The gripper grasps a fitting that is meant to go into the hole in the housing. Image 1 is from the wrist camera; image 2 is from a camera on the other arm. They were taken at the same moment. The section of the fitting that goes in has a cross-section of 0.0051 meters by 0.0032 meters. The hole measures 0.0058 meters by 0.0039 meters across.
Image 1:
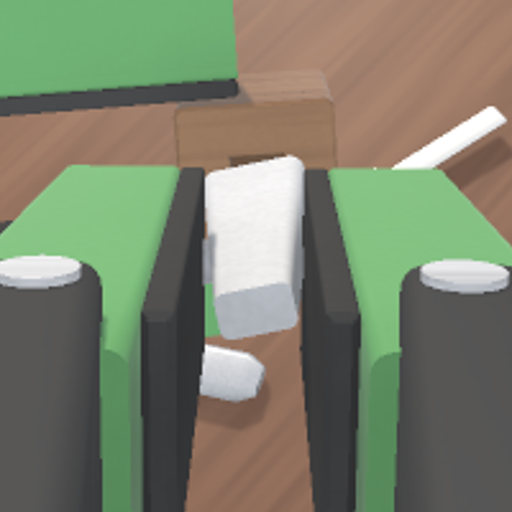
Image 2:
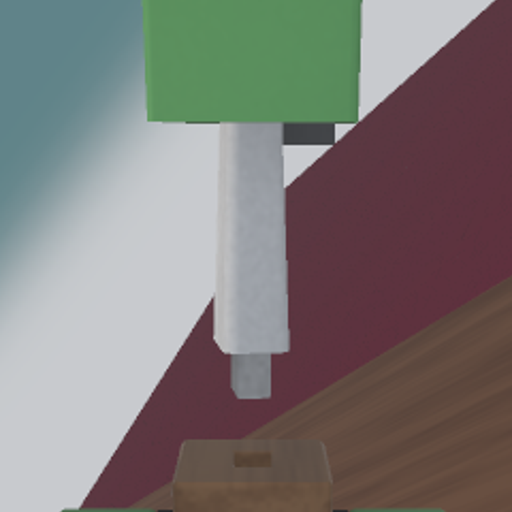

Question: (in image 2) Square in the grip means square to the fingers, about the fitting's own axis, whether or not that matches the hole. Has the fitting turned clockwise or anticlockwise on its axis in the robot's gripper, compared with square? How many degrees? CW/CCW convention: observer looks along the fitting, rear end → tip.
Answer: 13° anticlockwise
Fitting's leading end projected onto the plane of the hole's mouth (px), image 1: (257, 171)
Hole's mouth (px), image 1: (257, 173)
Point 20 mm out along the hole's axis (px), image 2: (252, 250)
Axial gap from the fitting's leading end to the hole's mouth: 6.6 mm
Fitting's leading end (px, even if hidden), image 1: (257, 184)

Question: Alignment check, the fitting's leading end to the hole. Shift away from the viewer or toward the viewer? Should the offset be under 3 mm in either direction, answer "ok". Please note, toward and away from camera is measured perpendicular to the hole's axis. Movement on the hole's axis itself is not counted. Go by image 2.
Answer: ok
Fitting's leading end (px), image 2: (250, 393)
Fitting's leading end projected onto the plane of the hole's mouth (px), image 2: (250, 459)
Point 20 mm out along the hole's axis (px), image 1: (257, 216)
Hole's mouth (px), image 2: (252, 459)

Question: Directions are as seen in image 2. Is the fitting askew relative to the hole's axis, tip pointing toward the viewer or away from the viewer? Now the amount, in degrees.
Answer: 0°
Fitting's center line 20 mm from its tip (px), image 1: (256, 231)
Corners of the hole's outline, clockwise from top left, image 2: (233, 451), (271, 451), (272, 467), (232, 467)
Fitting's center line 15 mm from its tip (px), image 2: (250, 232)

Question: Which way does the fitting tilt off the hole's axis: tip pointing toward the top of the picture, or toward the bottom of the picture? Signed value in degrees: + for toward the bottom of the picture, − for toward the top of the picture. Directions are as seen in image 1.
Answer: 0
